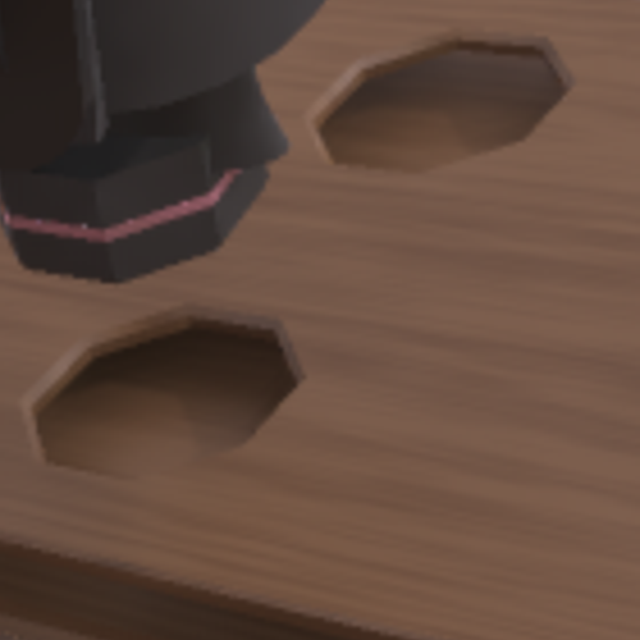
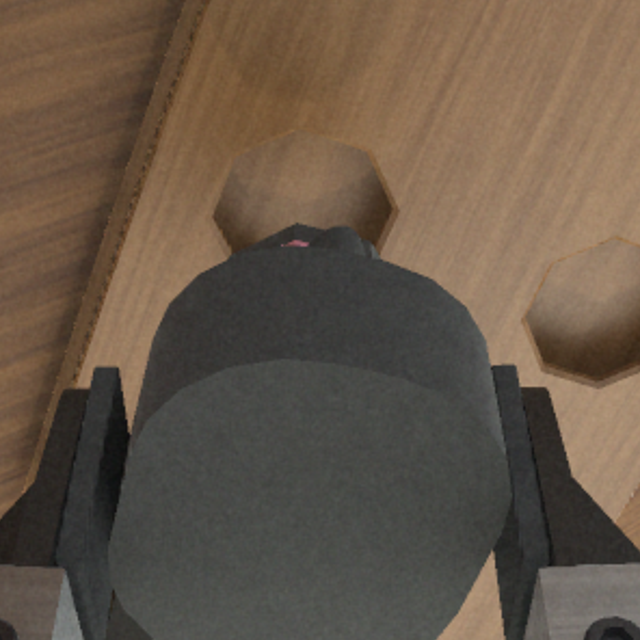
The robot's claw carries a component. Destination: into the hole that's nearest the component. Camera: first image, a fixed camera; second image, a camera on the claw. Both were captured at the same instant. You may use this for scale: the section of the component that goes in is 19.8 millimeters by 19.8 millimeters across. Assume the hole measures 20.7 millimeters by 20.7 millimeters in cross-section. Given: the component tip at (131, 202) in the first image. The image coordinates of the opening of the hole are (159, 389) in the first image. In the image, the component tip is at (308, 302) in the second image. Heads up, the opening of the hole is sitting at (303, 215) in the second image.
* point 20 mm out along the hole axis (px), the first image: (100, 178)
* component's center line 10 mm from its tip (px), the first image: (107, 94)
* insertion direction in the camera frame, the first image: [0.31, 0.75, 0.59]
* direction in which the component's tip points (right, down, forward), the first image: [0.26, 0.71, 0.66]
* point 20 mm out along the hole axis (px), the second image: (310, 297)
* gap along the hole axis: 1.77 cm
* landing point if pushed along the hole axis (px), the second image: (302, 229)
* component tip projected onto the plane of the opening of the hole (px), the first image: (182, 388)
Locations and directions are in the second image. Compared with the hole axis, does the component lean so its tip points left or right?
right
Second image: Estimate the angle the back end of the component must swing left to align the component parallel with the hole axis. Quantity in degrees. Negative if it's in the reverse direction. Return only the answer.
-4
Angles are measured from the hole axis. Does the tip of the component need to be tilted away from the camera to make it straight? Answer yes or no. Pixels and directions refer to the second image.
yes
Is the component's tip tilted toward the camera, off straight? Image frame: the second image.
Yes.
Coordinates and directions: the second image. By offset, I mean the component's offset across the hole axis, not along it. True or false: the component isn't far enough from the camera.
False
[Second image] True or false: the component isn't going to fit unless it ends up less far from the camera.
True
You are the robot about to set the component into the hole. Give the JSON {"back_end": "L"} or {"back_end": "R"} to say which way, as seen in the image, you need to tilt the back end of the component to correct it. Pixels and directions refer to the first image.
{"back_end": "L"}
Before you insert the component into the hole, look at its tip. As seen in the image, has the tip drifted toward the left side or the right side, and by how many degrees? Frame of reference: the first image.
The left side, 2 degrees
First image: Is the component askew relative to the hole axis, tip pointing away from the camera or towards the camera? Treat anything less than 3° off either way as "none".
away
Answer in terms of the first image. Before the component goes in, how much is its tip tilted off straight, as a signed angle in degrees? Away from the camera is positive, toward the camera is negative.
+5°
